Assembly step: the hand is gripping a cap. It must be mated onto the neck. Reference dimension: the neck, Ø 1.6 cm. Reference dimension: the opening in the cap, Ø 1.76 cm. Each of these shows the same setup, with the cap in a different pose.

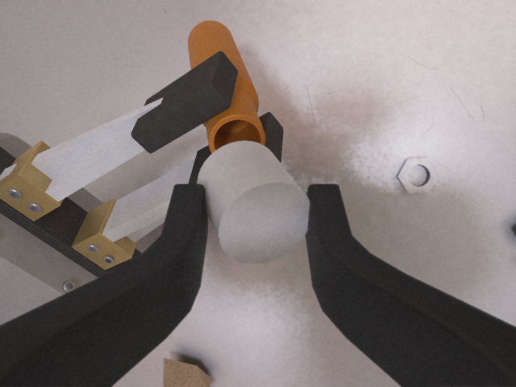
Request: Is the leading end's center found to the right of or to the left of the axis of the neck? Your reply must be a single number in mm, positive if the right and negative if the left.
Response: -2.1

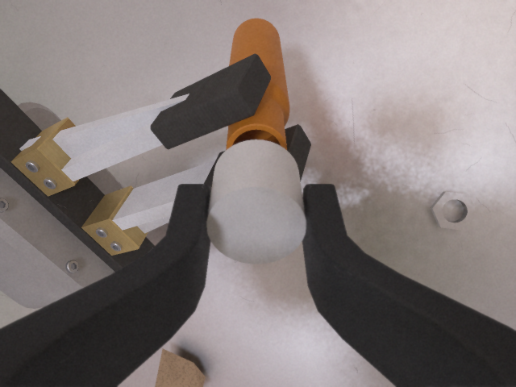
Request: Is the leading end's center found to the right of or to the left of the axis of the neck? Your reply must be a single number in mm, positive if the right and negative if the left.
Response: 0.0
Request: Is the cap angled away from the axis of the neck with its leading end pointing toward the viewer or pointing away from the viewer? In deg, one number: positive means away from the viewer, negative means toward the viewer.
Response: 0
